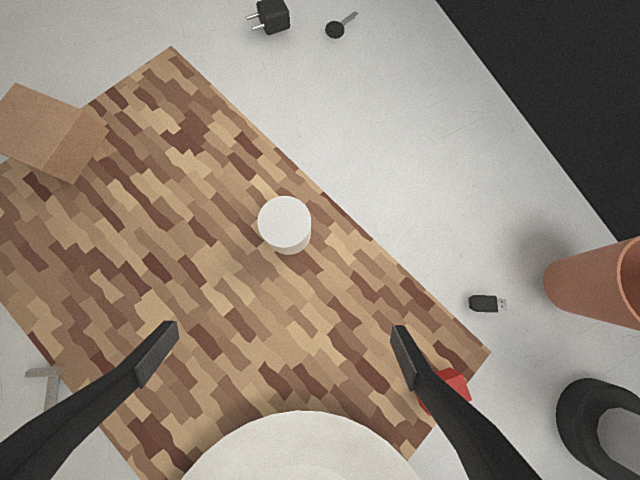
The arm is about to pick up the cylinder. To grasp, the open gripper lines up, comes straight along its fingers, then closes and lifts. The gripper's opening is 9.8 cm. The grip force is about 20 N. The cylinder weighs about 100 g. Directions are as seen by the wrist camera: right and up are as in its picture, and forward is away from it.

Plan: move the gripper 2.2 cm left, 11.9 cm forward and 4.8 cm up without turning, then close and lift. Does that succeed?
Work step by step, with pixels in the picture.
Open fingertips: (228, 232) and (331, 236)
Their height above the table: 5.3 cm
Way in: clear.
The fingers overlap it by 0.3 cm from their tips.
They meet a corner or a slope.
That's too steep for friction to hold.
Answer: No

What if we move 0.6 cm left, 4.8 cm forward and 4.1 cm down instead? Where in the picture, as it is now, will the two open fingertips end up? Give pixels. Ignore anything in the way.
(212, 365) and (361, 367)

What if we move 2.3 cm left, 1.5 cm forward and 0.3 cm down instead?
(151, 325) and (340, 329)

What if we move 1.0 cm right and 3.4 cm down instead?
(201, 404) and (412, 406)

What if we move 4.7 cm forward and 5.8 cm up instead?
(220, 214) and (370, 219)

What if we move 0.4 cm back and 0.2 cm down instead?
(172, 337) and (393, 341)

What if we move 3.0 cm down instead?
(178, 395) and (390, 397)

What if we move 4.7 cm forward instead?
(220, 302) and (370, 306)

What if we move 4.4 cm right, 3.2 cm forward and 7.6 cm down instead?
(285, 438) and (448, 439)
